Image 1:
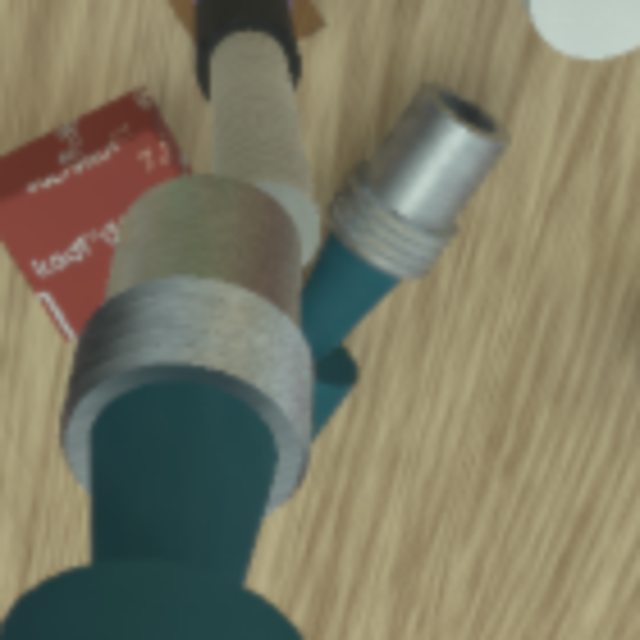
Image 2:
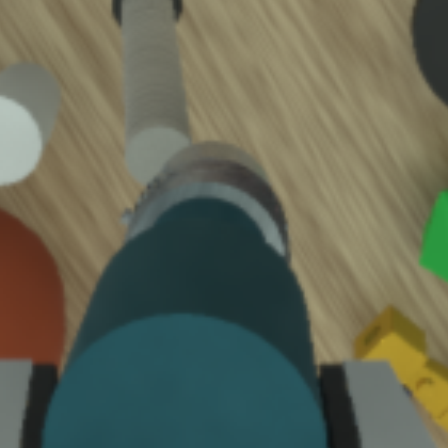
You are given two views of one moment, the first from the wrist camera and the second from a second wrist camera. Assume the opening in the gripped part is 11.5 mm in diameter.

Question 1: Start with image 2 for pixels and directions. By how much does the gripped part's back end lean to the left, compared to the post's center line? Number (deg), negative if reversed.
5
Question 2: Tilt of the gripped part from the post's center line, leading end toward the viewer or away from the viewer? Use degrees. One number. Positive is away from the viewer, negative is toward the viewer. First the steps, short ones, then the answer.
Leading end at [212, 199]
50 mm back along its center line: [199, 318]
If it were straight, that would be at [249, 430]
The difference has a component of 104.5 px toward the viewer
At about 7.63 px/mm, that's 104.5 / 7.63 = 13.7 mm
Its back end leans asin(13.7 / 50) = 16° that way, so its leading end points away from the viewer
=> 16
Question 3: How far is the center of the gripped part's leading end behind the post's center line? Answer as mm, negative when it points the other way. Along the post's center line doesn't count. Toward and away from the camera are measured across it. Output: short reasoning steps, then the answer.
Image 2: leading end at [212, 199], post at [159, 157]
Image 1: leading end at [209, 249], post at [267, 231]
Let g be the gap along the axis, d the offset away from image 2's camera, and s the offset to the right in image 2
s ≈ 7.5 mm
In image 2 it looks 6.9 mm out along the axis: 0.47 g + 0.88 d - 0.04 s = 6.9
In image 1 it looks 1.0 mm out along the axis: 0.34 g - 0.71 d - 0.61 s = 1.0
Solving: g = 15.8 mm, d = -0.3 mm
=> -0.3
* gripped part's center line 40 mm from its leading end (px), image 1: [169, 550]
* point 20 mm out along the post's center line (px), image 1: [276, 302]
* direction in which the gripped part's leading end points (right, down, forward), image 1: [0.13, -0.59, 0.80]
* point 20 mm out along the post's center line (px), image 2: [165, 222]
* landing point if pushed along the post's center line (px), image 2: [204, 150]
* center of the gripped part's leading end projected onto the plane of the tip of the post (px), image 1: [207, 197]
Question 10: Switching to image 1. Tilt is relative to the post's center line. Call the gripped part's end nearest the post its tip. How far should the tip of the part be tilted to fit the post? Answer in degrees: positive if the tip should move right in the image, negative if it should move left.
-6°
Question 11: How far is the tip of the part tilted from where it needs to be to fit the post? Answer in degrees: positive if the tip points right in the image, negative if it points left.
+6°
